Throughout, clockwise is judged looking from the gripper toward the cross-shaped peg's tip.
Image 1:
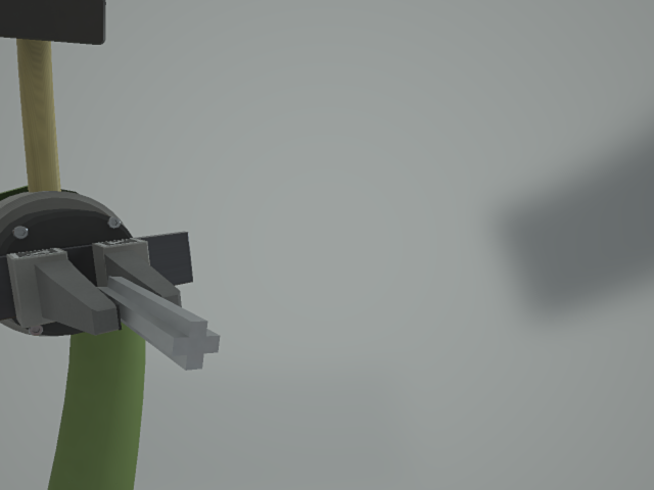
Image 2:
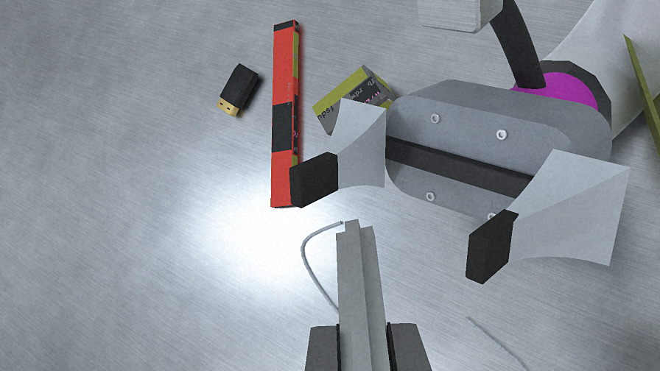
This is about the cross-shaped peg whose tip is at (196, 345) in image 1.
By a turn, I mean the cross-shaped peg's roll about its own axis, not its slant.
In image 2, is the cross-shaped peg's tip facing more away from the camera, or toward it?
Away
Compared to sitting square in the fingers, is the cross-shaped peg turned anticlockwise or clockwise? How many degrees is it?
Anticlockwise, 12 degrees
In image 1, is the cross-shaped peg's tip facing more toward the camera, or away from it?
Toward
